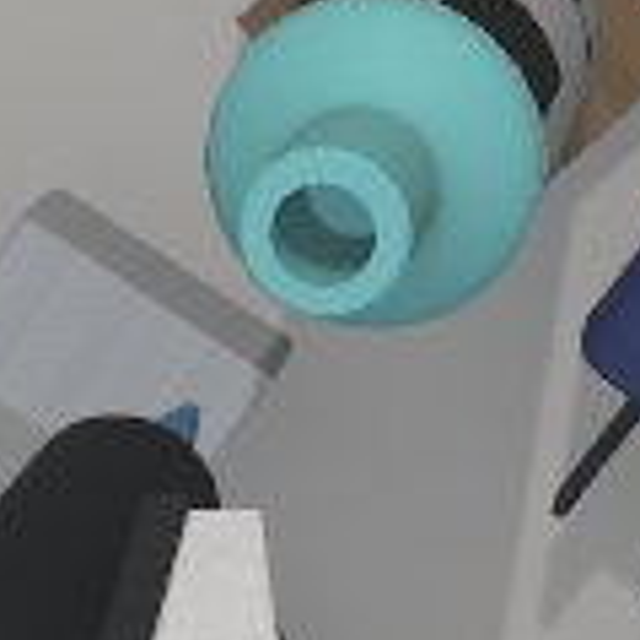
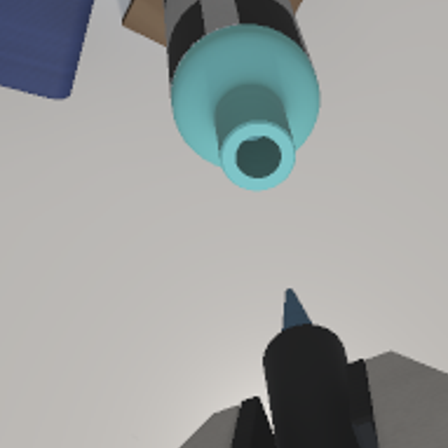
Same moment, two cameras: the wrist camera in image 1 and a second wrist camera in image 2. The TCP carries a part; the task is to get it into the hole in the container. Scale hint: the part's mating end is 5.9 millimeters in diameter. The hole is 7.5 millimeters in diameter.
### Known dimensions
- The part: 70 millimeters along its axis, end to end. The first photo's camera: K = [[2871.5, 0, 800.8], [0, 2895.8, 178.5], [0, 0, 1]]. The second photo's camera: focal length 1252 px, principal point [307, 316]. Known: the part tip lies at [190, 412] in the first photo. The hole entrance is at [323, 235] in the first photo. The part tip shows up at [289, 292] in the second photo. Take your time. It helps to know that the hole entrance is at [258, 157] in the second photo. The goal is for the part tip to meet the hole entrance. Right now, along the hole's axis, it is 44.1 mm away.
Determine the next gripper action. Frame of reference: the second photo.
It's lined up and straight, so slide it straight in.
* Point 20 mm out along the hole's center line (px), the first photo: [272, 306]
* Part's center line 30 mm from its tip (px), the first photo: [53, 606]
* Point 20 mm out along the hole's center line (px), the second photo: [270, 211]
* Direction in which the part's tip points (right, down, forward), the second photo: [-0.12, -0.51, 0.85]
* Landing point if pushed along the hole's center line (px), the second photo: [260, 157]
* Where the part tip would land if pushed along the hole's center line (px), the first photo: [319, 233]
